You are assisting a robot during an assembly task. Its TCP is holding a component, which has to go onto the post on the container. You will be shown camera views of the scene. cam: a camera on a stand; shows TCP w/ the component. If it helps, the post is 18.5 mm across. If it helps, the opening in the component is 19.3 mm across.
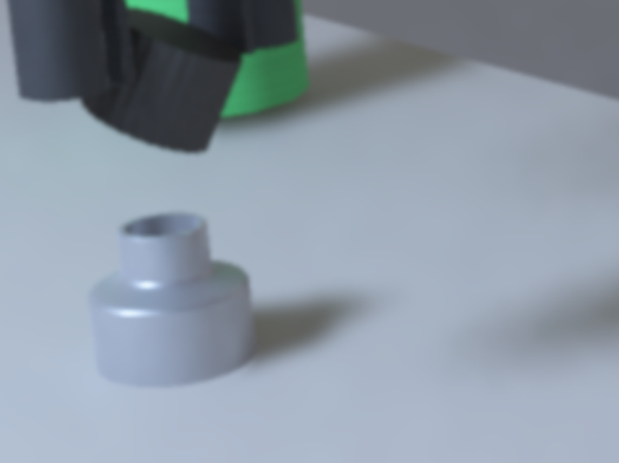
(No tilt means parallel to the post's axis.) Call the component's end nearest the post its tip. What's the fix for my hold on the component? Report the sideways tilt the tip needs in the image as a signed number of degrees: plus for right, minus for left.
27°
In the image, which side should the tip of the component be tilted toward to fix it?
Right
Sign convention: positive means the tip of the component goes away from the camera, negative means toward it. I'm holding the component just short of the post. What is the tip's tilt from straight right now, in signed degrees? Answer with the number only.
4
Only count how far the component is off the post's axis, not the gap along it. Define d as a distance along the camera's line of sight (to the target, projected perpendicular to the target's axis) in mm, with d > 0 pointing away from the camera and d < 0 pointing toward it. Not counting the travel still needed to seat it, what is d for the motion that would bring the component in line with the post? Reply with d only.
47.3
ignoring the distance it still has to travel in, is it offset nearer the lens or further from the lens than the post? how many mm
nearer the lens, 47.3 mm
